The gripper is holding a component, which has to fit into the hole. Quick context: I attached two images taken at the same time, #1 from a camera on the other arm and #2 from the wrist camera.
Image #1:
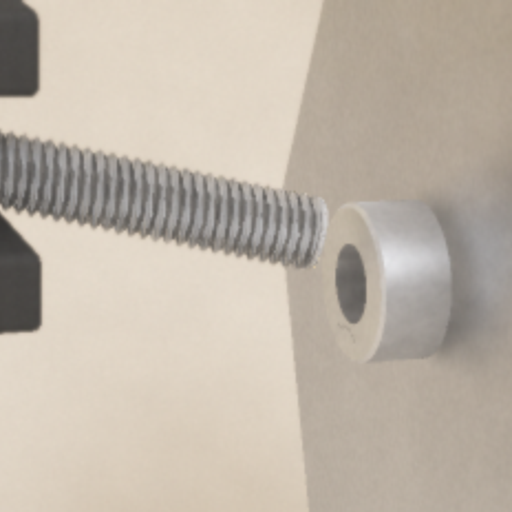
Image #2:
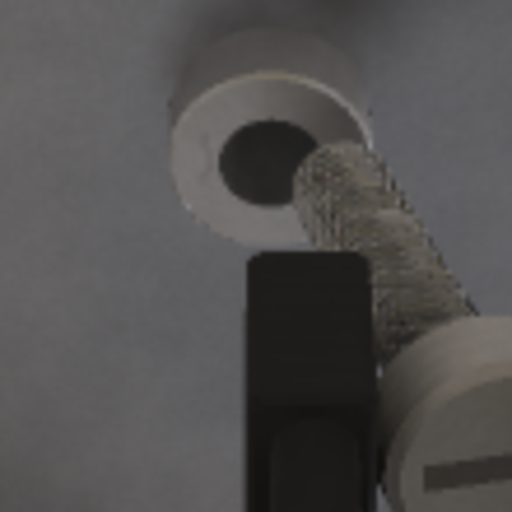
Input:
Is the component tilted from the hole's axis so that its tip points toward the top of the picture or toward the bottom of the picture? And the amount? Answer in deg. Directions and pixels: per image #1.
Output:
14° down
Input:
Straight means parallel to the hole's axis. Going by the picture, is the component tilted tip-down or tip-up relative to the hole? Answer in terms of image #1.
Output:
tip-down
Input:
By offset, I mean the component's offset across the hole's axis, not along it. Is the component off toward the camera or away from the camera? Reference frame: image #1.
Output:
toward the camera
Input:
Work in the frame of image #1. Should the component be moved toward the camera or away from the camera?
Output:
away from the camera
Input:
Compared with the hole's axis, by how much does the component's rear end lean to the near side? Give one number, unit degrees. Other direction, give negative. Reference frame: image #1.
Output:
-3
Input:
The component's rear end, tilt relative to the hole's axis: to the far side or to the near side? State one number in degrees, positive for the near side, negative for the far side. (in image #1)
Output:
-3
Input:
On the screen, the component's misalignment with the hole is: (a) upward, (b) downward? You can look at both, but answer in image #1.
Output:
(a) upward
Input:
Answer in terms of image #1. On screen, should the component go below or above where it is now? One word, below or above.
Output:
below
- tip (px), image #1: (314, 234)
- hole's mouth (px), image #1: (350, 283)
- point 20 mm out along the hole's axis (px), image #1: (170, 296)
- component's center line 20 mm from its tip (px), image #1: (129, 196)
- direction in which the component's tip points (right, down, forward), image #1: [0.92, 0.12, 0.38]
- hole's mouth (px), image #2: (270, 164)
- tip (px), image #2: (338, 185)
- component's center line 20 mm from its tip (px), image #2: (405, 301)
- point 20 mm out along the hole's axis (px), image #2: (271, 307)
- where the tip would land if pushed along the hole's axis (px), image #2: (337, 157)
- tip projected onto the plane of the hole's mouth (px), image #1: (351, 232)
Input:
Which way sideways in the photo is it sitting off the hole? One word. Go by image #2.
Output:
right
